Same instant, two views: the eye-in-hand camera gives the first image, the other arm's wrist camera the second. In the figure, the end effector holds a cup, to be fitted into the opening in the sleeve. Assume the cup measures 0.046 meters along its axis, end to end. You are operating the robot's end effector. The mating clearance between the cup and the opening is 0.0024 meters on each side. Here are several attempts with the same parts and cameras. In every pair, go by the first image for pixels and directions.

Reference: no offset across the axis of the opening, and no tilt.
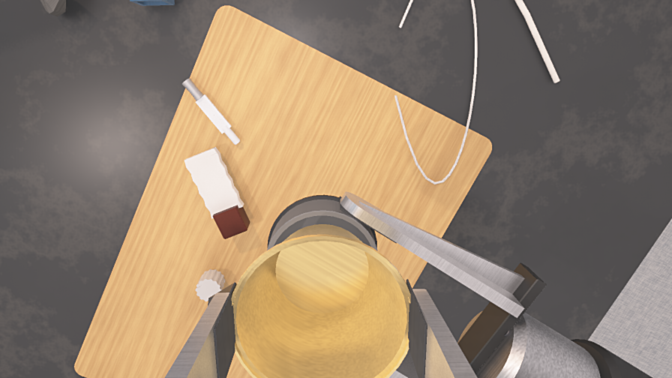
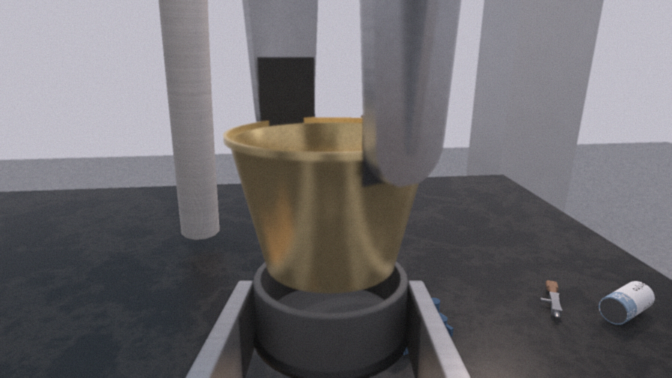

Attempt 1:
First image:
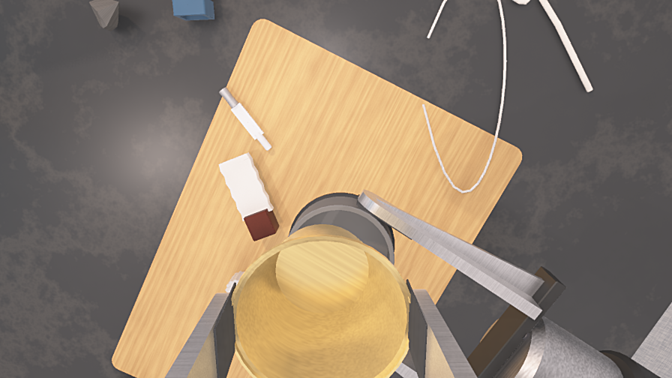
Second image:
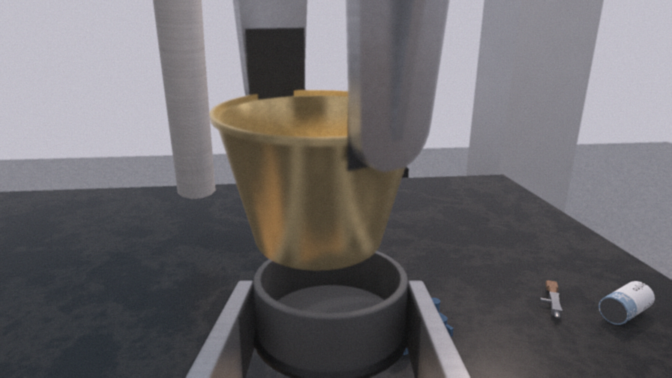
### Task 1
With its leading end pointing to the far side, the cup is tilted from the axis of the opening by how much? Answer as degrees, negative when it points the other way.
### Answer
-1

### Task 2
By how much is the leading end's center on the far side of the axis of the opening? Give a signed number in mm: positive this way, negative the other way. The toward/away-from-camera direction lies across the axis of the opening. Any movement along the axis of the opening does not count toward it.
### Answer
2

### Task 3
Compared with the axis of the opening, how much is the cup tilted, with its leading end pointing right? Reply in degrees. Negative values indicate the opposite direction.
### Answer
-6

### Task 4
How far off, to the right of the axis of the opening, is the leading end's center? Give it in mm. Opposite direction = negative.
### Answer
-6

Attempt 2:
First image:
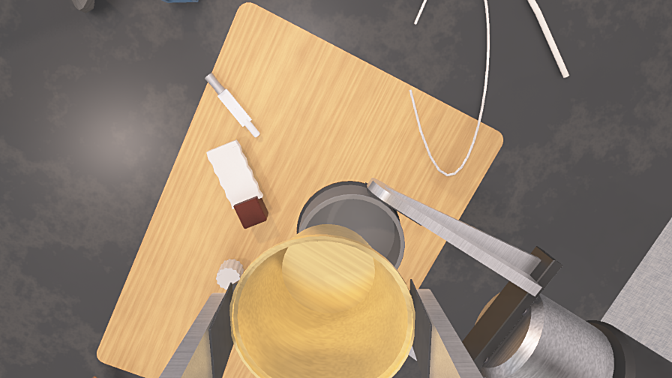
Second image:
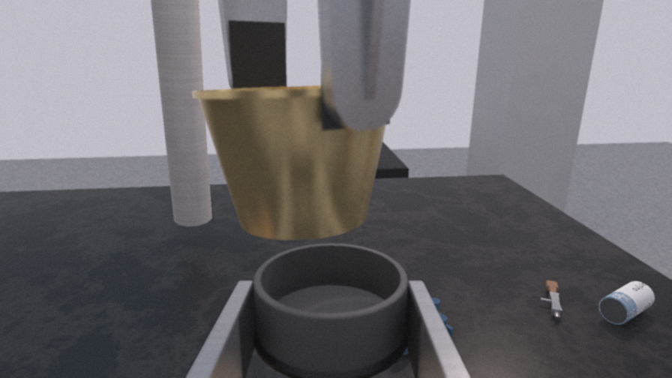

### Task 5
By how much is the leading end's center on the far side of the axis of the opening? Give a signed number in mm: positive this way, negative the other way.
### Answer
3

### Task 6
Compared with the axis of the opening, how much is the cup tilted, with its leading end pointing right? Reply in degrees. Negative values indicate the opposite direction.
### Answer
3

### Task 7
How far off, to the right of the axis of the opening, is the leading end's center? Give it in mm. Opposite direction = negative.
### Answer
-12

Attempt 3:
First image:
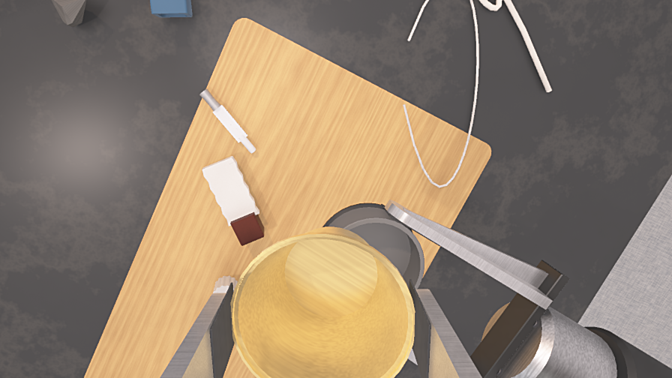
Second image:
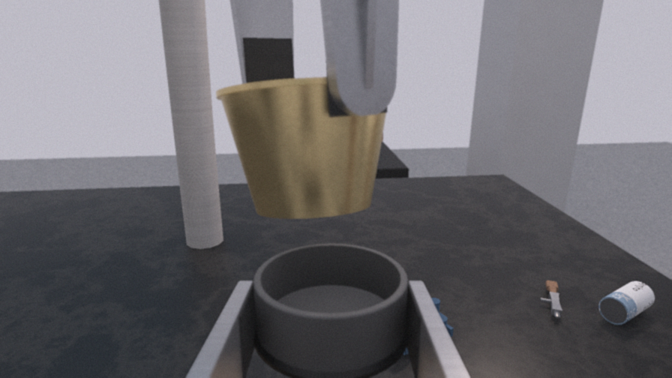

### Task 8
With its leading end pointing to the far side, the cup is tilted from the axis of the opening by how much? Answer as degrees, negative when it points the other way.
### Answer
6

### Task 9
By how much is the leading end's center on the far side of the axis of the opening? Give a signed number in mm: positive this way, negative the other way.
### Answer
-14

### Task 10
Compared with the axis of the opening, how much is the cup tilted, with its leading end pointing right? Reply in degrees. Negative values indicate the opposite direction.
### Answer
9

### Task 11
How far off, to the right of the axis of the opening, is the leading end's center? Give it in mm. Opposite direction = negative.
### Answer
-20

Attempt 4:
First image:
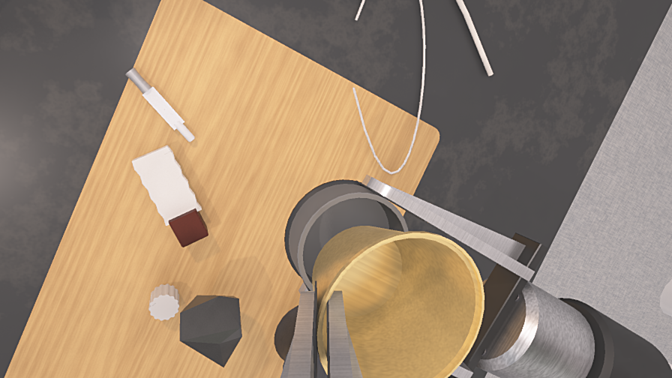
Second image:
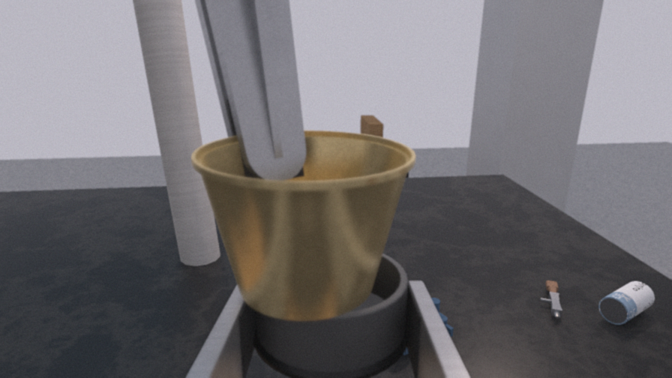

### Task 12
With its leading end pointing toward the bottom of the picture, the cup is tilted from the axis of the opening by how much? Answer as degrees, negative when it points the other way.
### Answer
0

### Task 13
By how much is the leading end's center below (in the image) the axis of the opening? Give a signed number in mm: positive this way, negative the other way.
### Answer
10

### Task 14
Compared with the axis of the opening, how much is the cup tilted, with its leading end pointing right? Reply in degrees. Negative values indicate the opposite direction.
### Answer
-1

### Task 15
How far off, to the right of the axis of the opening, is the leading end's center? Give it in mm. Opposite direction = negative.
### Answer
1
